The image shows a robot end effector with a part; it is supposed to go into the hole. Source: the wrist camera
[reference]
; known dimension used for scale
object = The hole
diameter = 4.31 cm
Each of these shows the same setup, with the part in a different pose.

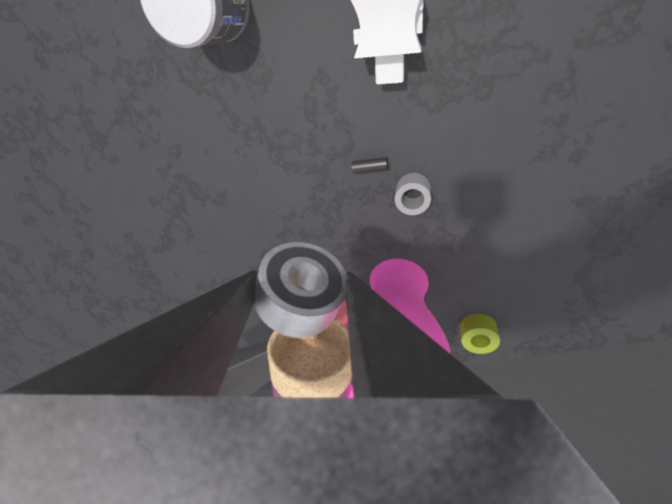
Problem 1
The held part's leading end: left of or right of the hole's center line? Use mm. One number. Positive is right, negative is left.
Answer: -7
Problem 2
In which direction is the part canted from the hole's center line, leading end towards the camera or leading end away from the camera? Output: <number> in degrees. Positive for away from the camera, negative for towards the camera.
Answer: 14.3
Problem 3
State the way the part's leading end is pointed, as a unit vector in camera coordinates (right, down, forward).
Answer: [-0.27, 0.65, 0.71]

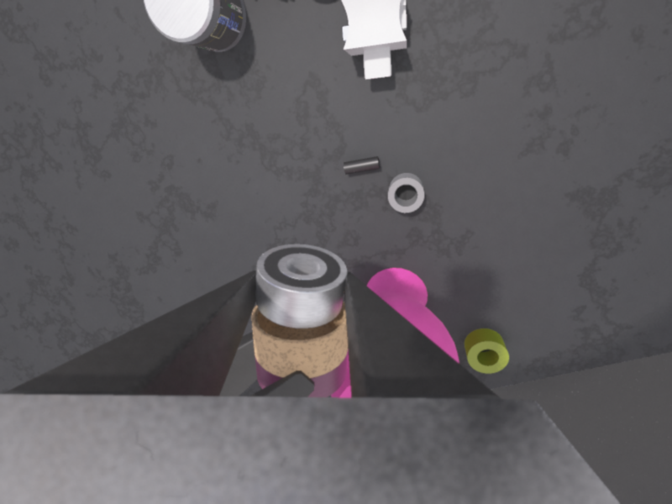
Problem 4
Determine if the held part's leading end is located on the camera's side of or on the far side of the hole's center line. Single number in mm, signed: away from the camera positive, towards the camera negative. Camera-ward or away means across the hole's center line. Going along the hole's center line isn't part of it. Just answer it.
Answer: 2
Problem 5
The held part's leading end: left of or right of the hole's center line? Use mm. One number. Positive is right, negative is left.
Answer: 0
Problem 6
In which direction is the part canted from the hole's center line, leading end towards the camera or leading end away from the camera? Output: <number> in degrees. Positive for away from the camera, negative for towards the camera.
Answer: 6.0
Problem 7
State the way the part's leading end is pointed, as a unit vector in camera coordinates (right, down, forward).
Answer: [-0.12, 0.87, 0.47]

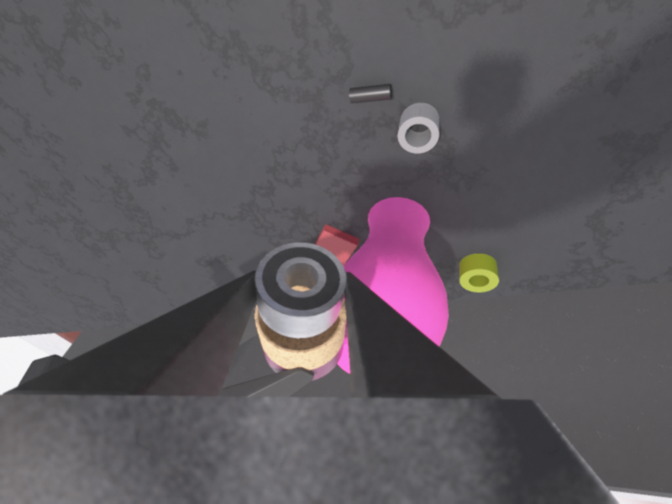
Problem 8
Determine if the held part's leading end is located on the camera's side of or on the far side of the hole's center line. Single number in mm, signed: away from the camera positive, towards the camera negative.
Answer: 0
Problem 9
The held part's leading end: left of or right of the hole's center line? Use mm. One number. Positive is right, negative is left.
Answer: 0
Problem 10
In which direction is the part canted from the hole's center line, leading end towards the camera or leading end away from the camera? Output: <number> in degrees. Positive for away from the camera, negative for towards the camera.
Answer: 1.5
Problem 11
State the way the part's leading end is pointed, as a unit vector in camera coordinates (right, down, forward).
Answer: [-0.11, 0.65, 0.75]

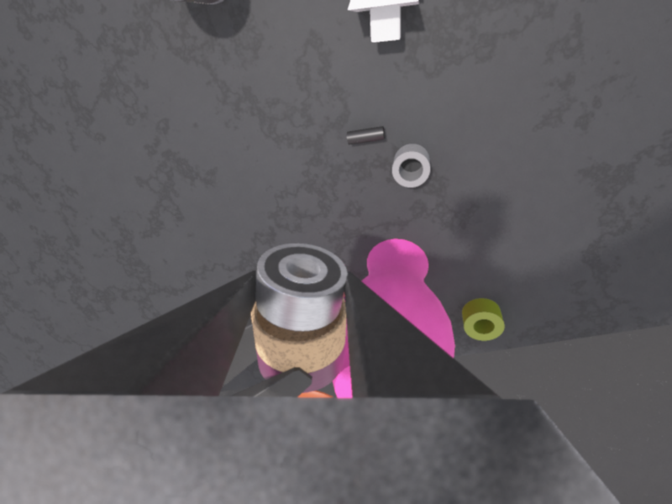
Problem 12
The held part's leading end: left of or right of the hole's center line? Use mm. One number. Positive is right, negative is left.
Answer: 0
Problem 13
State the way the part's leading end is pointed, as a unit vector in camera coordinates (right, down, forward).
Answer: [-0.16, 0.83, 0.53]

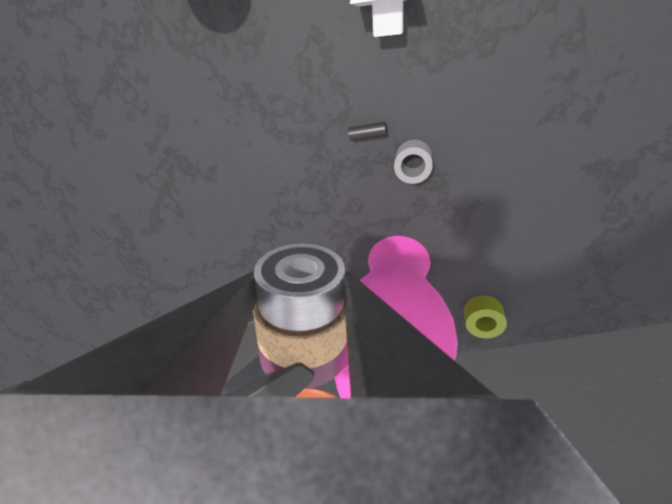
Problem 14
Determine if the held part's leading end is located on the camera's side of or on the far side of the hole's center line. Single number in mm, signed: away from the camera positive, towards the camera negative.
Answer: 0
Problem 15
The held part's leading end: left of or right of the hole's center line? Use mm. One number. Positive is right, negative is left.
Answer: 0
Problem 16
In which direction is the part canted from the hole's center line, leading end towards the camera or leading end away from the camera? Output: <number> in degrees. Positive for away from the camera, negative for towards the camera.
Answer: 0.0
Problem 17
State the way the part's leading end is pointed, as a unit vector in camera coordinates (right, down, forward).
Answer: [-0.01, 0.84, 0.54]

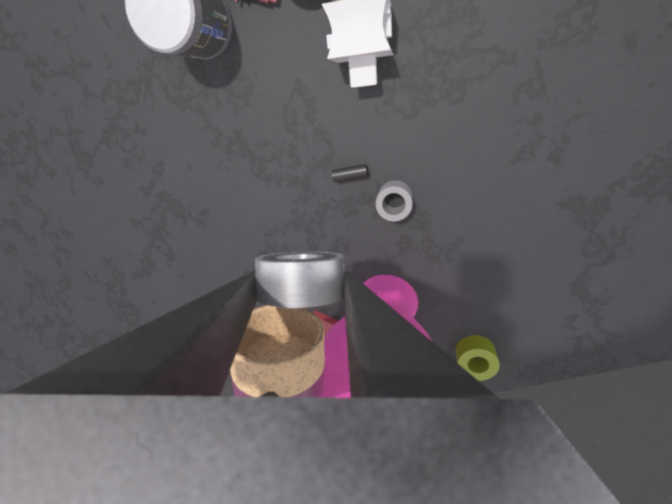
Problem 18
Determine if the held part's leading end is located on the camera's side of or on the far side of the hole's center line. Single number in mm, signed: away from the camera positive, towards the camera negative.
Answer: 2
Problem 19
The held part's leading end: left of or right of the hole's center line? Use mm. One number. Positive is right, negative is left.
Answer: 13
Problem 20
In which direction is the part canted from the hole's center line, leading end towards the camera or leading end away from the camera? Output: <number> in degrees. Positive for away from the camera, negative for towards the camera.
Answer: -18.7
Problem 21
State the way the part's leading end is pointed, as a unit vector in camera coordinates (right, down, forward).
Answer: [0.02, 1.00, 0.09]

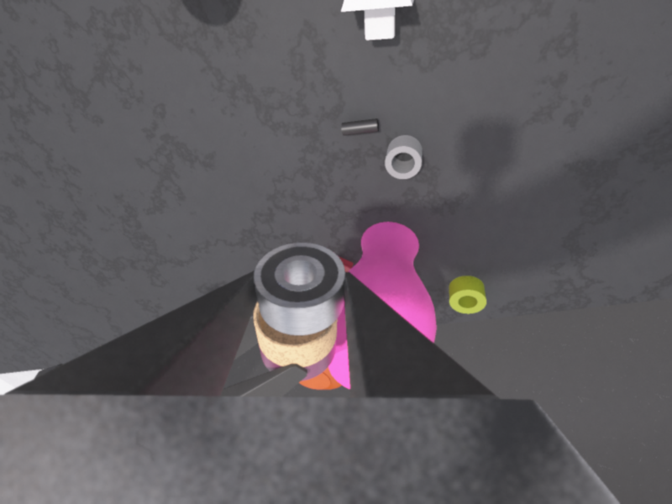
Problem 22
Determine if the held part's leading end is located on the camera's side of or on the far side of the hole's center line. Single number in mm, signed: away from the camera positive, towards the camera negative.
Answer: -14
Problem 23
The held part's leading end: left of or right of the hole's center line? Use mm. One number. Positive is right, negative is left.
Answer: 4
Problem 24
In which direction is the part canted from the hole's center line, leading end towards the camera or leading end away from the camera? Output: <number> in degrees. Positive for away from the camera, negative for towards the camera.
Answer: 0.0
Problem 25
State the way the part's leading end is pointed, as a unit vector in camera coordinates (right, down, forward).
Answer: [-0.01, 0.75, 0.66]

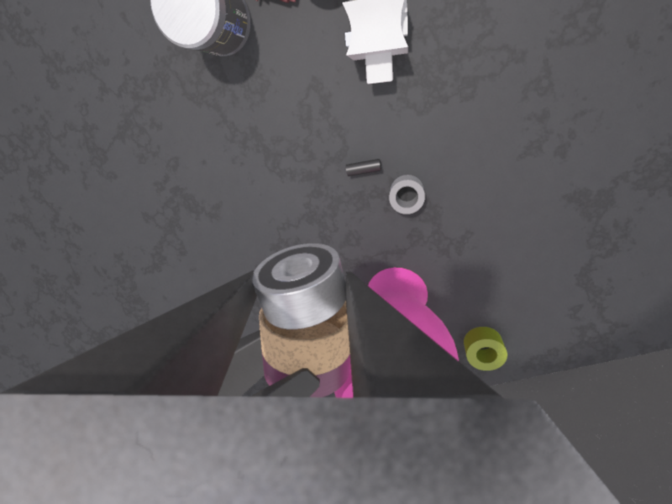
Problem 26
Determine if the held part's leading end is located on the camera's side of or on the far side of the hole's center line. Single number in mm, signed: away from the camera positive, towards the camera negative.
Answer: -4
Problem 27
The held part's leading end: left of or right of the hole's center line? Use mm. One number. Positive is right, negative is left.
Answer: 0
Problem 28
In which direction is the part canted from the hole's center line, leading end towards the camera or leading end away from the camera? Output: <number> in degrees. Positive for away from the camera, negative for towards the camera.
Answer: 4.5
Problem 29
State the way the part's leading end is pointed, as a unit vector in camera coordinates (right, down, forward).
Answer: [0.21, 0.85, 0.47]
